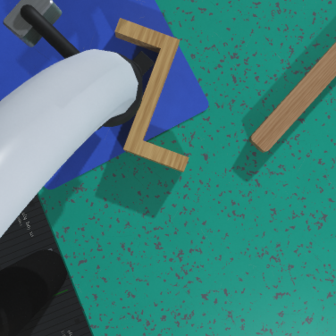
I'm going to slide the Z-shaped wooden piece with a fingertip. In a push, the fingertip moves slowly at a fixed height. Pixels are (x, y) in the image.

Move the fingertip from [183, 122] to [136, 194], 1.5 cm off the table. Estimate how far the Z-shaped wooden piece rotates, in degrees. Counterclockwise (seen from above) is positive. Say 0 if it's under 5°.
-24

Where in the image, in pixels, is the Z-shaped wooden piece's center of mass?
[151, 96]

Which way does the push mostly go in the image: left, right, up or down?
down
